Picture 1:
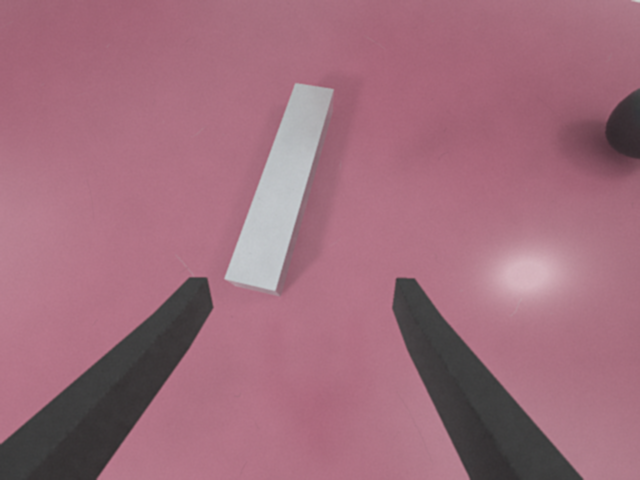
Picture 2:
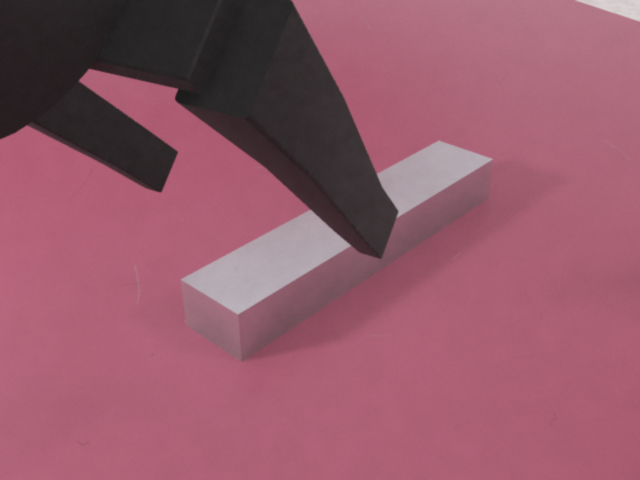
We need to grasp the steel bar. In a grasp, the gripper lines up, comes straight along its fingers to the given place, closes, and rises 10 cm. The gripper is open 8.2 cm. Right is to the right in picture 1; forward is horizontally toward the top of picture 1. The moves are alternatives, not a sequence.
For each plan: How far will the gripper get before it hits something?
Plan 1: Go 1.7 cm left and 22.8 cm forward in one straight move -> All the way
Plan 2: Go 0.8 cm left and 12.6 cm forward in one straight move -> All the way
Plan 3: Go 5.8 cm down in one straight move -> All the way
